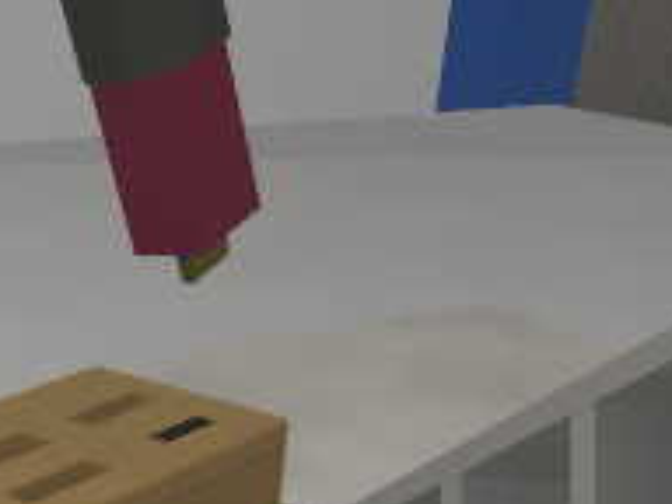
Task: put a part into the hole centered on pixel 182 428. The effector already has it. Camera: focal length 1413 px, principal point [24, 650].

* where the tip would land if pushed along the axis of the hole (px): [198, 382]
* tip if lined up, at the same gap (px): [191, 305]
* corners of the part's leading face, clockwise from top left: [183, 283], [218, 253], [229, 253], [194, 283]
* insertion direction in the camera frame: [-0.01, 0.87, 0.48]
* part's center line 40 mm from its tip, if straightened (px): [225, 20]
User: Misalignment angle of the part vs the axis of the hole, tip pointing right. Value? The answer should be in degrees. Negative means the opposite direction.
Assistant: 16.9
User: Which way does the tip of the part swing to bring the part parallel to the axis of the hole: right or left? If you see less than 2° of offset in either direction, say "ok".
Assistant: left
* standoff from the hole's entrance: 20.8 mm
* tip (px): [207, 268]
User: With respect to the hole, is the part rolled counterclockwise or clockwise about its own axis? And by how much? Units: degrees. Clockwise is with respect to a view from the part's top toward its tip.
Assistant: counterclockwise, 2.8°
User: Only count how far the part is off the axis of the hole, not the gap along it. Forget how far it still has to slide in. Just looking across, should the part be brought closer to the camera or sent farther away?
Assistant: closer
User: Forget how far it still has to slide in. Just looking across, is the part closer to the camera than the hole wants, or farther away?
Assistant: farther away
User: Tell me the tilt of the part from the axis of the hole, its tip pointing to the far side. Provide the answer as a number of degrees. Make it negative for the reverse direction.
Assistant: 7.5
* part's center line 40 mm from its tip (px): [151, 36]
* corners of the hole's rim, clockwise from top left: [147, 436], [197, 415], [216, 421], [167, 442]
